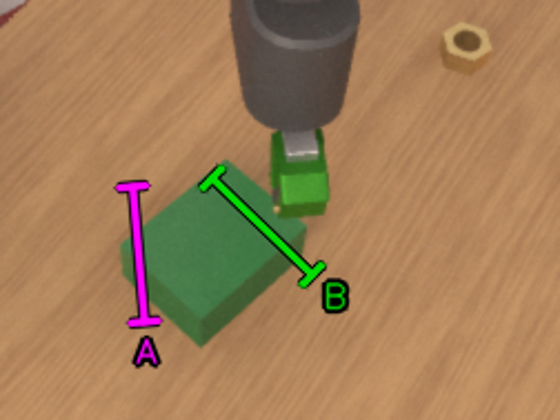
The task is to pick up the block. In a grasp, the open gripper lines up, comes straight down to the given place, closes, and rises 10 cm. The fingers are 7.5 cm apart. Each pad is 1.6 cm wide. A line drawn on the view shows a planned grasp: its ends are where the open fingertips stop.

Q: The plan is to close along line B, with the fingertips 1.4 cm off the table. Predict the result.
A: It's held firmly, and lifts cleanly.
